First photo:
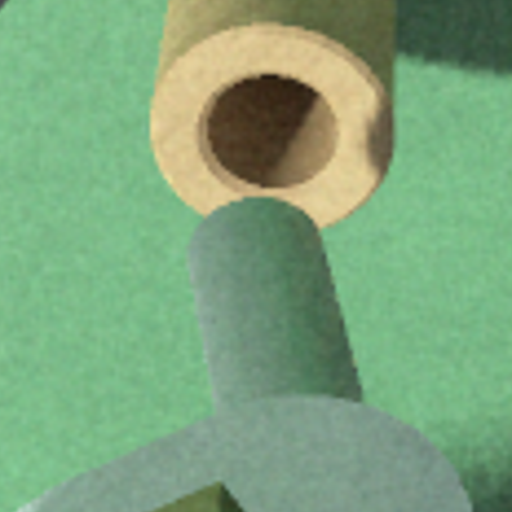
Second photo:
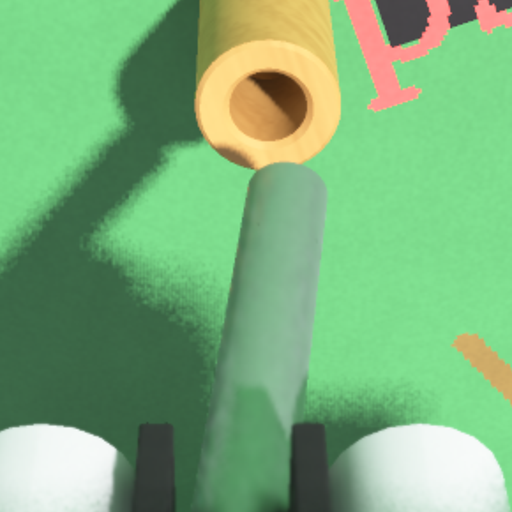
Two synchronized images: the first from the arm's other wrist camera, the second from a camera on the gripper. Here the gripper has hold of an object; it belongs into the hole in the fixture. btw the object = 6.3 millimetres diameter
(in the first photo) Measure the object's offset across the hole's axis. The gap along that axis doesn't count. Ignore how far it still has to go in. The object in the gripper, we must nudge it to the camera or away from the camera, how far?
Away from the camera, 1.3 mm.
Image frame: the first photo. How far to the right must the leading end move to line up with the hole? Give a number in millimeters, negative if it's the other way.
0.5
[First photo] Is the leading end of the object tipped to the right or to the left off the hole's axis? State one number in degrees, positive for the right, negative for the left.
-10
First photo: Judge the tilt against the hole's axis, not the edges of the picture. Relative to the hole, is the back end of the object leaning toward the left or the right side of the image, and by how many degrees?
Toward the right side, 10 degrees
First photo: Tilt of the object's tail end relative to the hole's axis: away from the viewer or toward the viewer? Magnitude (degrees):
away, 1°
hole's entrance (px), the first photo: [272, 137]
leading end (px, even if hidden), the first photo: [253, 244]
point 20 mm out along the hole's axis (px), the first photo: [255, 363]
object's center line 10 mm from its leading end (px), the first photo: [282, 372]
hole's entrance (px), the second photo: [268, 109]
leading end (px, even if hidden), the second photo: [288, 188]
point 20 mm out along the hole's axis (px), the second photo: [273, 238]
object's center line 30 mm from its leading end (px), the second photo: [246, 482]
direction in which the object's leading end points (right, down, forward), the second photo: [0.07, -0.70, 0.71]
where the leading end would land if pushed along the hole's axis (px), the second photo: [284, 113]
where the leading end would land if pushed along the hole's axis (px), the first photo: [264, 114]
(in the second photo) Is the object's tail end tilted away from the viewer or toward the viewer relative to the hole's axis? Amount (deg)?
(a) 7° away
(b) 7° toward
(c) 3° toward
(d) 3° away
a
